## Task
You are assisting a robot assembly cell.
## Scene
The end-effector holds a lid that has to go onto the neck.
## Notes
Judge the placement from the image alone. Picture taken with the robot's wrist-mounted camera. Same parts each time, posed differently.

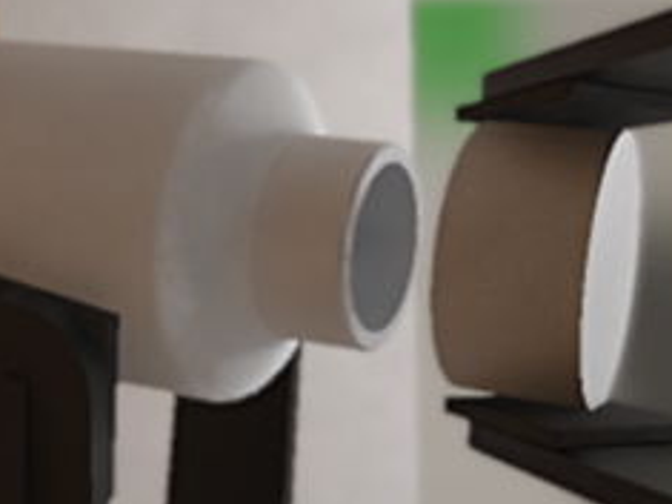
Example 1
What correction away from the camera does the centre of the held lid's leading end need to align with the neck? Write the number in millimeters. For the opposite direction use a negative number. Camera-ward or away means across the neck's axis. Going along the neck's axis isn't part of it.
-0.5

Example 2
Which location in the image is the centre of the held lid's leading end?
(475, 253)

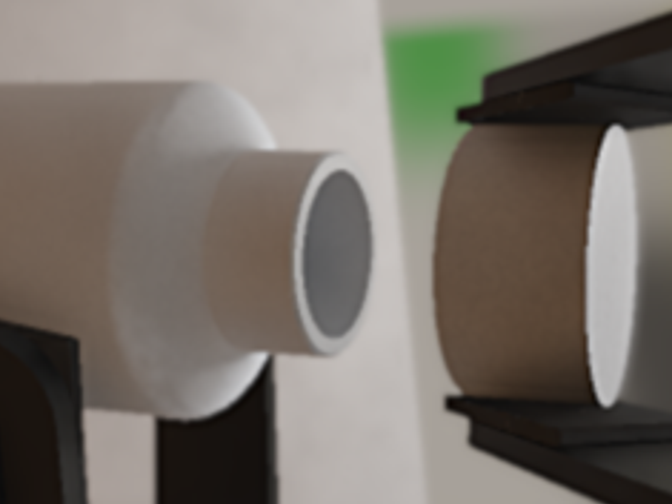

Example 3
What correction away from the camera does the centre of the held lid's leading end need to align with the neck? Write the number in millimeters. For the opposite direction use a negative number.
0.0

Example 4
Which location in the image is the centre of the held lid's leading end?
(475, 259)

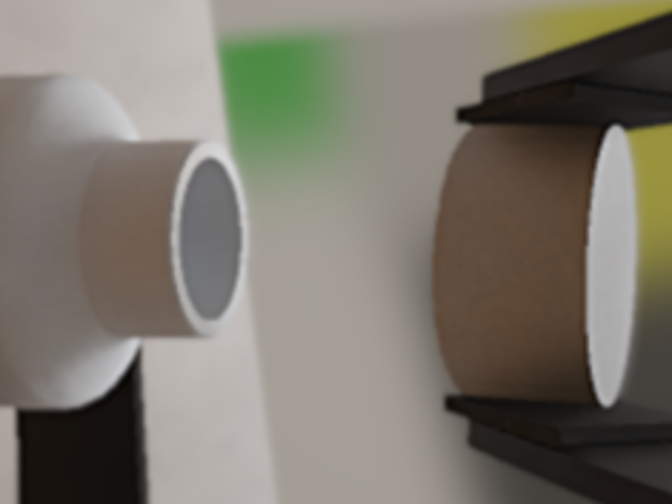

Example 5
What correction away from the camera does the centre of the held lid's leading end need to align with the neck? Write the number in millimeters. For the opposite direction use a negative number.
4.3

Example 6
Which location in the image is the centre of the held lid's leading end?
(475, 259)

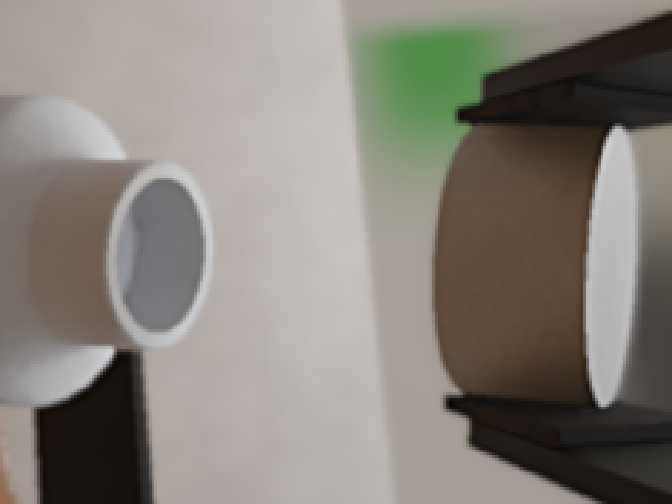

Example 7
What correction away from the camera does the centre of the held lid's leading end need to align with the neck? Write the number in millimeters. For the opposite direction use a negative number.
3.5

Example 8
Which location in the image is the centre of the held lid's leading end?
(475, 258)

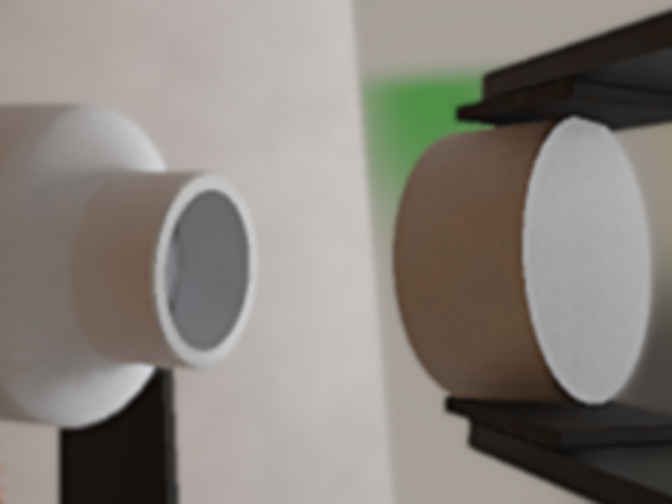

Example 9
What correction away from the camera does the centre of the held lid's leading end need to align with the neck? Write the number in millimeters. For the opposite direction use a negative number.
-0.1

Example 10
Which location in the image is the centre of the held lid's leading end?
(469, 264)

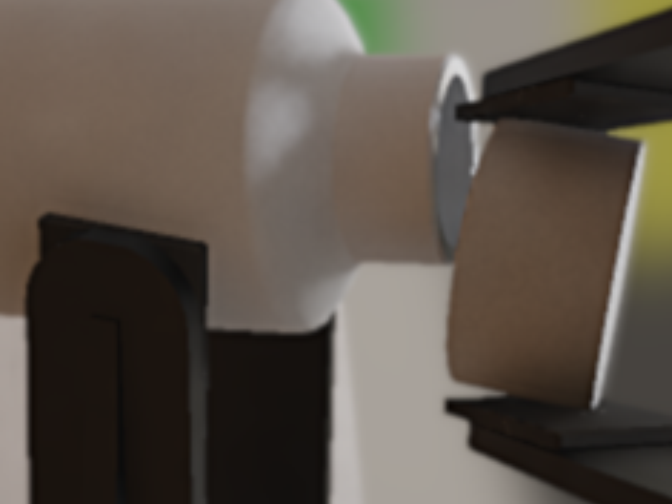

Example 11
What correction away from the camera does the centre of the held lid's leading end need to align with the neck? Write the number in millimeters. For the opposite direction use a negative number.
2.5

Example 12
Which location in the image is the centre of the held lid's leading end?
(480, 249)

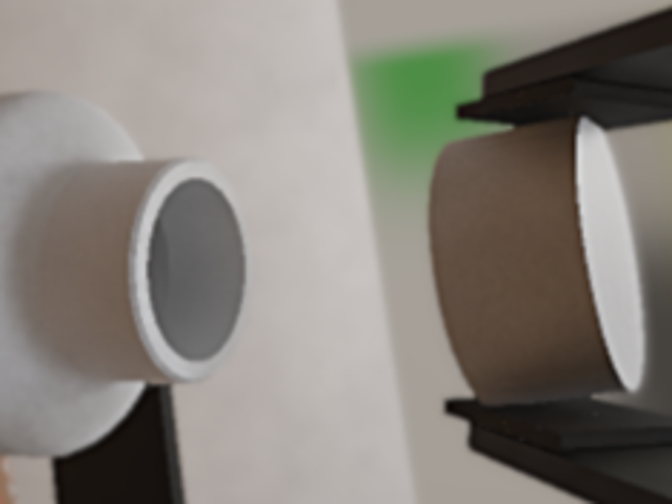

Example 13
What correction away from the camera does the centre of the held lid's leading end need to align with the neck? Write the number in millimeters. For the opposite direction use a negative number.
-12.7

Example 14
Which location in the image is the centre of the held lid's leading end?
(475, 273)

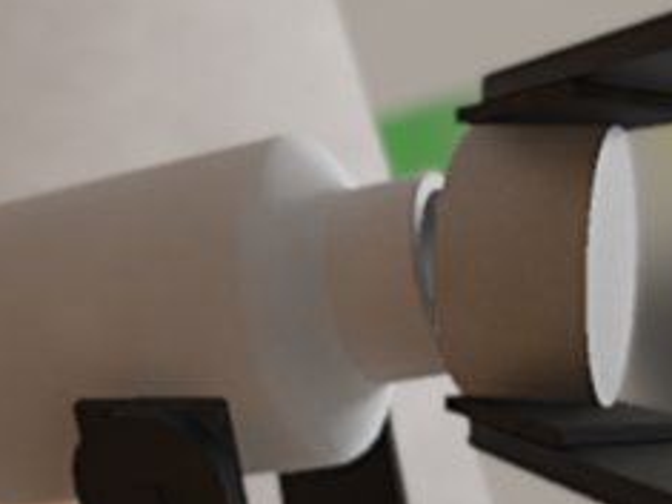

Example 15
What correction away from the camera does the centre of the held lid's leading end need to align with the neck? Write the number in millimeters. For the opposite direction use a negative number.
5.6

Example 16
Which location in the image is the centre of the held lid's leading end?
(475, 259)
